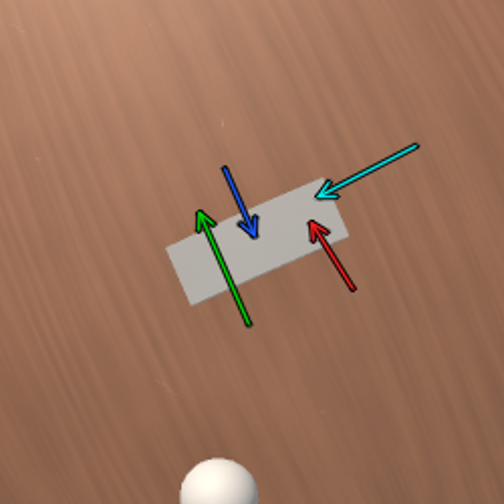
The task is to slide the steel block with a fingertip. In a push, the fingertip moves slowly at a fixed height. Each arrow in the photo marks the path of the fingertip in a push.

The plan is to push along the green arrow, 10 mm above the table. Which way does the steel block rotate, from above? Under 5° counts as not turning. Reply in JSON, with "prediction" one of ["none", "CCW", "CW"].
{"prediction": "CW"}
